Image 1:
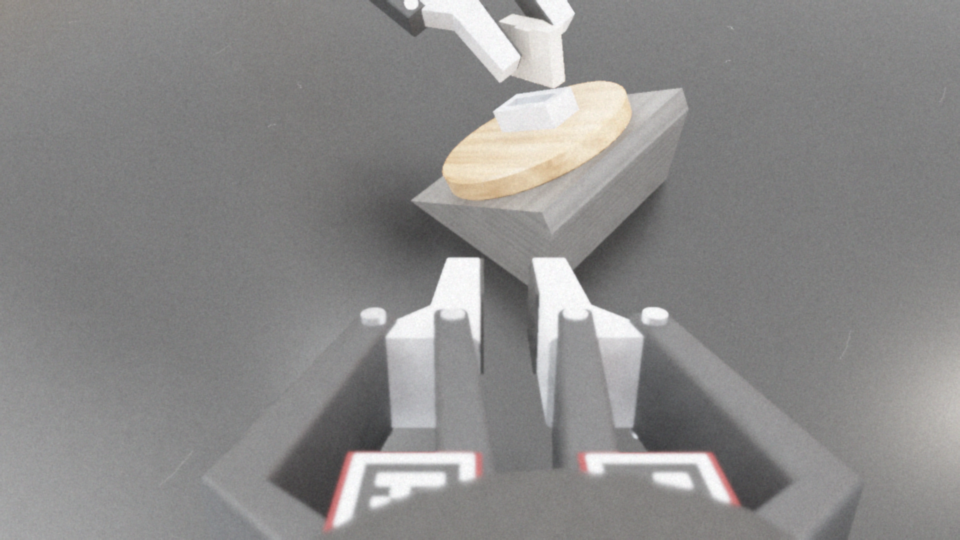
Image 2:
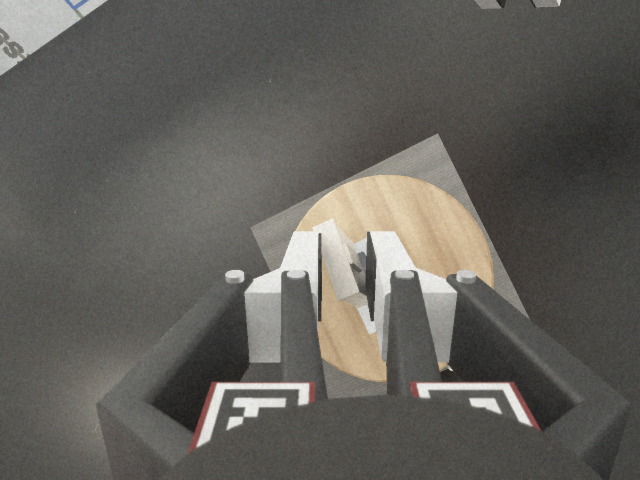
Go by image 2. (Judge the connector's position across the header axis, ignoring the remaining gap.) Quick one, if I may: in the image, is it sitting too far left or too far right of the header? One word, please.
left
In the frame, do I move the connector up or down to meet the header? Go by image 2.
down
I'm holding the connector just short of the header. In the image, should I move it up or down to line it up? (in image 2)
down
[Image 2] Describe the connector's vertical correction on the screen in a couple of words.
Move it down
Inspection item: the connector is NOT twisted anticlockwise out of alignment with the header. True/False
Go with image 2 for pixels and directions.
True
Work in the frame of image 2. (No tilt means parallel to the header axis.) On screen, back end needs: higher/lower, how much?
Lower, 16°
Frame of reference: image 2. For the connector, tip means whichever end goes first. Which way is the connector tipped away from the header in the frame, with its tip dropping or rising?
dropping
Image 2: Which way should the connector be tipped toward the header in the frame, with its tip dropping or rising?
rising
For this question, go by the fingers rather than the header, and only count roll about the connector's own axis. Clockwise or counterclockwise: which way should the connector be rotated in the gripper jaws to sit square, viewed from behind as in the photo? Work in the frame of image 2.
Clockwise
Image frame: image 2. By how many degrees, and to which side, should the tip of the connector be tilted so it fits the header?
10° to the left
